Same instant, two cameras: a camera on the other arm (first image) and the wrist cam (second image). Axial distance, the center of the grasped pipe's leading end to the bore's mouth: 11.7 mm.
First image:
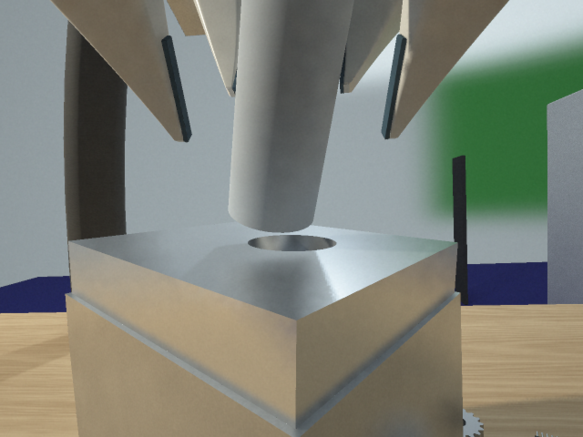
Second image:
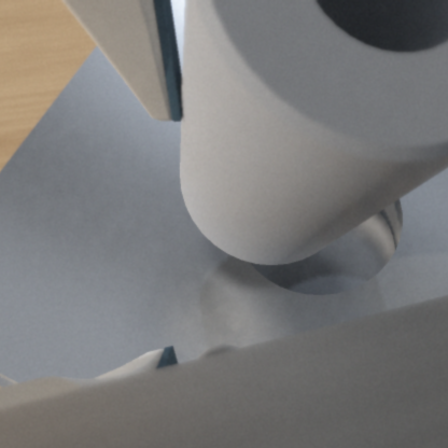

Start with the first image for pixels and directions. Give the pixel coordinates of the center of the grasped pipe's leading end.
(271, 212)
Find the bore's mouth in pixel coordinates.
(292, 242)
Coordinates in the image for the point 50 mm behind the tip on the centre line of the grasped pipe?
(287, 85)
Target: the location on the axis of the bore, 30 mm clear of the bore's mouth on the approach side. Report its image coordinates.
(292, 167)
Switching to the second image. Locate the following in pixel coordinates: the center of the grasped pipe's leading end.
(270, 177)
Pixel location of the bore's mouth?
(319, 216)
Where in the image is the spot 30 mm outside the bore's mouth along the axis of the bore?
(317, 139)
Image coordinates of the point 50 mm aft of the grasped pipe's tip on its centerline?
(317, 94)
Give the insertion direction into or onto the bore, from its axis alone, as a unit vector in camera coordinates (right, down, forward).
[-0.02, 0.36, 0.93]
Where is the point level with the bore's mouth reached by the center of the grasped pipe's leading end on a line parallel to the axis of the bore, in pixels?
(274, 204)
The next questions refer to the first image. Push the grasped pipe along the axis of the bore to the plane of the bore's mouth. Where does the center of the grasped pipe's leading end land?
(271, 239)
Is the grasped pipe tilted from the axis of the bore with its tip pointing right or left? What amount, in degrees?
Left, 7°
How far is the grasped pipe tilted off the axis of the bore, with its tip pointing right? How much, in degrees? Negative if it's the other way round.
-7
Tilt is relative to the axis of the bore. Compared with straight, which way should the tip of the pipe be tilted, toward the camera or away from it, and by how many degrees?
Toward the camera, 19°
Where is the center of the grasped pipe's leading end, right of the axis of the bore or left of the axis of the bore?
Left
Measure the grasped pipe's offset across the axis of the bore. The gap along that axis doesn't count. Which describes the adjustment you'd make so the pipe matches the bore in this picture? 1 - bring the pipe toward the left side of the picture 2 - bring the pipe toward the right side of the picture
2
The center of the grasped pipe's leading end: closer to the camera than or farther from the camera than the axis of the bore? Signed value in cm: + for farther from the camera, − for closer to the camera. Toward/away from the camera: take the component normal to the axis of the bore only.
0.54
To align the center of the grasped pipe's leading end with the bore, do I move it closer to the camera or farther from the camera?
Closer
